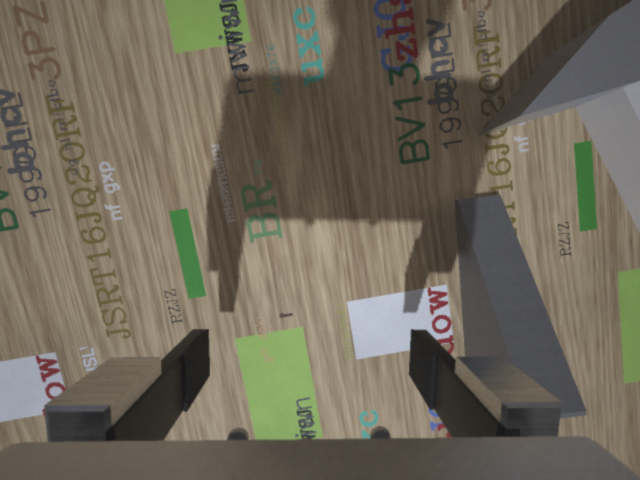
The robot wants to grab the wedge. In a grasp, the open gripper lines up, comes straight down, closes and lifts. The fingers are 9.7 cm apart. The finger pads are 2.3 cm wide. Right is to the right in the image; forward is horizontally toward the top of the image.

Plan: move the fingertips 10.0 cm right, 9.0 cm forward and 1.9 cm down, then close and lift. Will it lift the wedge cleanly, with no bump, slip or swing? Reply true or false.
false

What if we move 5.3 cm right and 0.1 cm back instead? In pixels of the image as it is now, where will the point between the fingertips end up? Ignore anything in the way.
(417, 351)
